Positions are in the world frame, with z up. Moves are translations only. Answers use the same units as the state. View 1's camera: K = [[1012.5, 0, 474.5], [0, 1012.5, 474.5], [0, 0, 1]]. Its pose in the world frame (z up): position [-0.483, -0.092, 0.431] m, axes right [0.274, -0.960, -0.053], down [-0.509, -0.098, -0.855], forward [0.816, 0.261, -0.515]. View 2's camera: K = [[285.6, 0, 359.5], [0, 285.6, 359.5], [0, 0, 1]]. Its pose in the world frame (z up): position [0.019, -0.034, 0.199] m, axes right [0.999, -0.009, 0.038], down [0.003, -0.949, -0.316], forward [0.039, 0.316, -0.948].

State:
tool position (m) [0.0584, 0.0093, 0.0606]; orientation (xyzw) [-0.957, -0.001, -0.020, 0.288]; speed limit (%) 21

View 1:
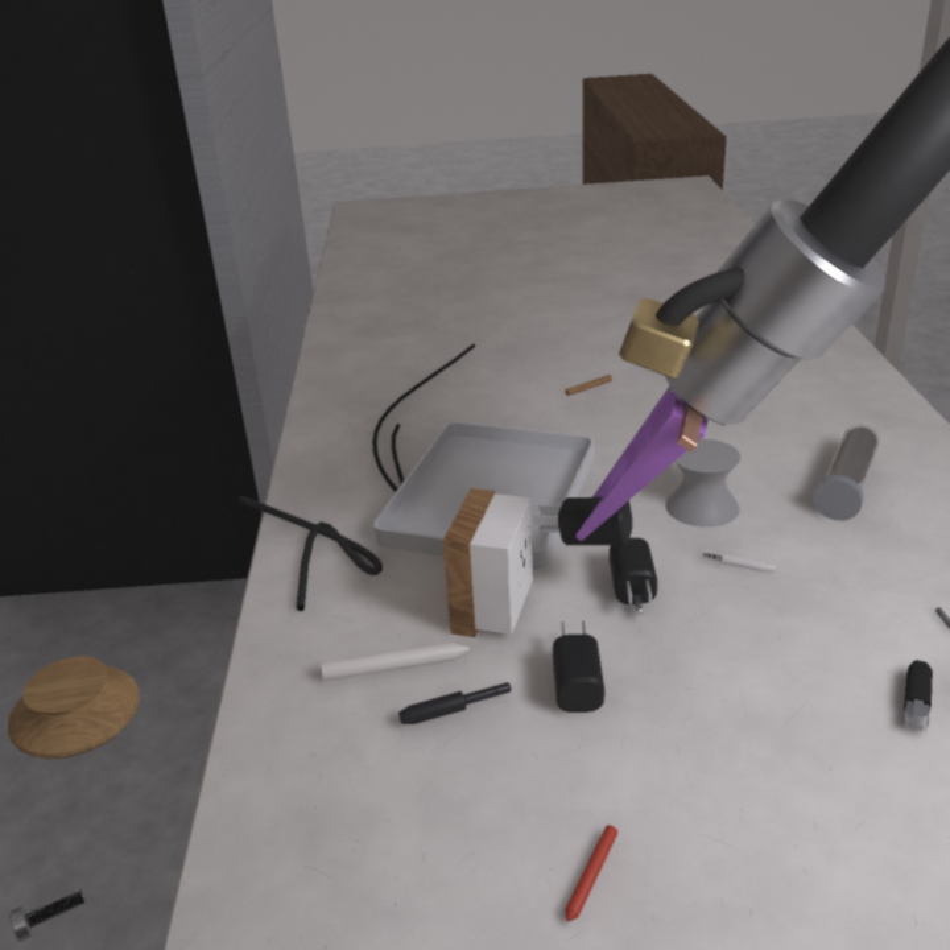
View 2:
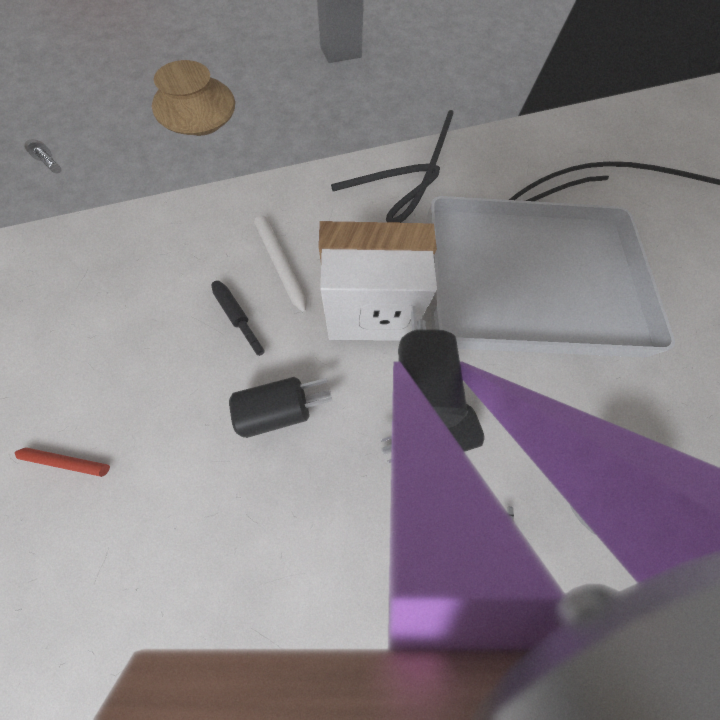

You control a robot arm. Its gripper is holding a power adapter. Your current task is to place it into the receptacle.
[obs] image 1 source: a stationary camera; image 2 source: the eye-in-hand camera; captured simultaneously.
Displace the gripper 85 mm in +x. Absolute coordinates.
[0.1434, 0.0093, 0.0606]
